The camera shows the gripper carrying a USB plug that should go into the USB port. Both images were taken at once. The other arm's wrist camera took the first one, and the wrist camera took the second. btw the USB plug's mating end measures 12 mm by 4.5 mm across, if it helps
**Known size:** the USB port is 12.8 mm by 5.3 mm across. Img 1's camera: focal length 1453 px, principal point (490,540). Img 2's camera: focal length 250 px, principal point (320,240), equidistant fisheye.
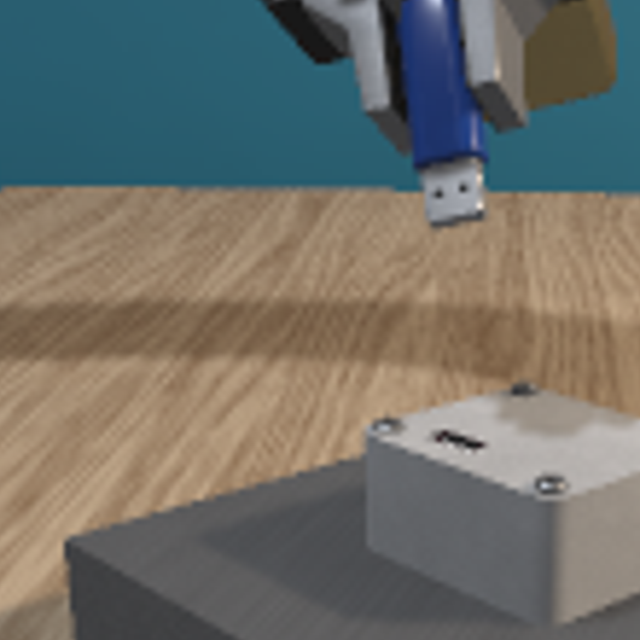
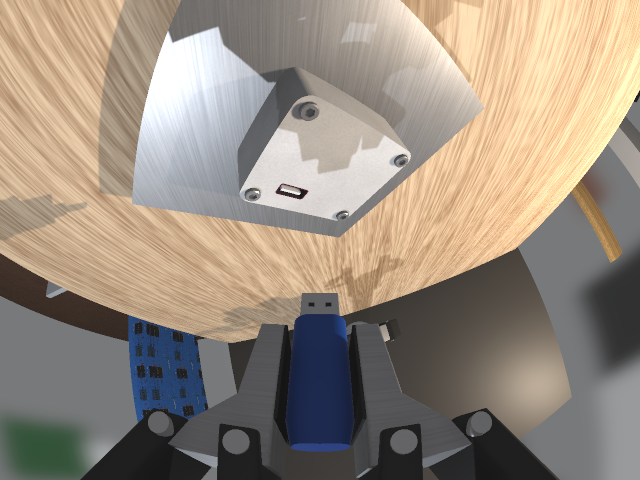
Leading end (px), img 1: (457,221)
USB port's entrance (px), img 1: (457,440)
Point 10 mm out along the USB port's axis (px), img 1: (457,396)
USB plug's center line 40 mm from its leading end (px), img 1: (436,41)
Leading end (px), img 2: (319,297)
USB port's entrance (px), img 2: (292,191)
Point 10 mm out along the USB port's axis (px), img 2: (296,209)
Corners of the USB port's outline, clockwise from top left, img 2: (282,184), (307,191), (301,198), (276,192)
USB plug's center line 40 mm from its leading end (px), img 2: (319,412)
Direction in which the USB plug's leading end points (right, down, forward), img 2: [0.00, -0.50, 0.86]
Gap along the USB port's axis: 47.3 mm
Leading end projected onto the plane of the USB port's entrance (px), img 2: (292,192)
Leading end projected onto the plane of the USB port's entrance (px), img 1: (457,441)

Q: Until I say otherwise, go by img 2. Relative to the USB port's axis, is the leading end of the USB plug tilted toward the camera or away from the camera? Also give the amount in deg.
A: Away, 32°

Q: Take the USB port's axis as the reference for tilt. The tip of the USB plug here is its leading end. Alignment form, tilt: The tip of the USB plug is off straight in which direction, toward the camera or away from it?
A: The tip is off straight by 32° away from the camera.

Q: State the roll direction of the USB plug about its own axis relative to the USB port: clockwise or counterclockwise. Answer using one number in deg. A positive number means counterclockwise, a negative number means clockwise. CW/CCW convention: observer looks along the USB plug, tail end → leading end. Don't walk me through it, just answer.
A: 32

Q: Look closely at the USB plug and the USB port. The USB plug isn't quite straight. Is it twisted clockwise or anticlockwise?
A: anticlockwise

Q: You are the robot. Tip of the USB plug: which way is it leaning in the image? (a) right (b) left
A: a

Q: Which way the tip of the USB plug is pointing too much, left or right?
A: It points too much to the right.

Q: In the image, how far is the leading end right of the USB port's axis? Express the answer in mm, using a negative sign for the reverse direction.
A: 0.1

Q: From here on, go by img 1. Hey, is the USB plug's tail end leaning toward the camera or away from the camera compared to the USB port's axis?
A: Away
